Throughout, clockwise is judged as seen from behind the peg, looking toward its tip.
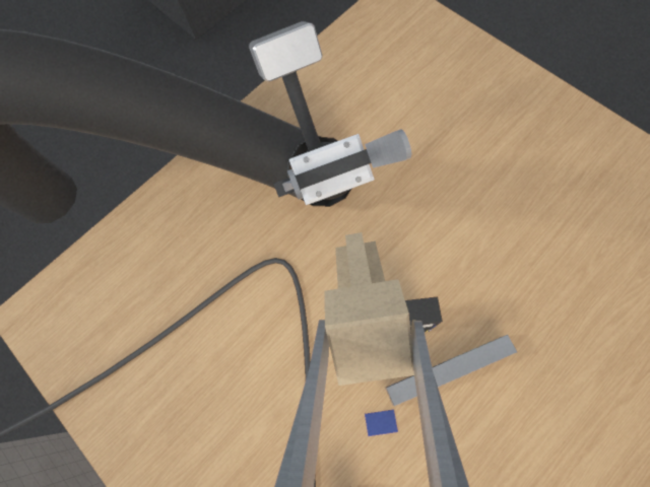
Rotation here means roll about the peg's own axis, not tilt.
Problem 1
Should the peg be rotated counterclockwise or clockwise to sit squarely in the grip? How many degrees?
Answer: Clockwise, 7°
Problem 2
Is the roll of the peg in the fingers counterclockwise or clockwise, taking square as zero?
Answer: Counterclockwise
